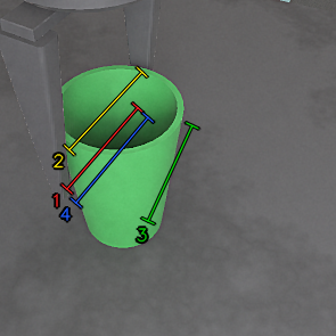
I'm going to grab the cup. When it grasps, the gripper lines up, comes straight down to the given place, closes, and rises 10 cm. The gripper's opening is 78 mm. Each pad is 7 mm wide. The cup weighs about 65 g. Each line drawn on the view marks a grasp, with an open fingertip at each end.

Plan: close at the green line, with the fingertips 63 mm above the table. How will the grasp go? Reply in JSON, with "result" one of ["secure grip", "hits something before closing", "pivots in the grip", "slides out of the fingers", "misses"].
{"result": "slides out of the fingers"}
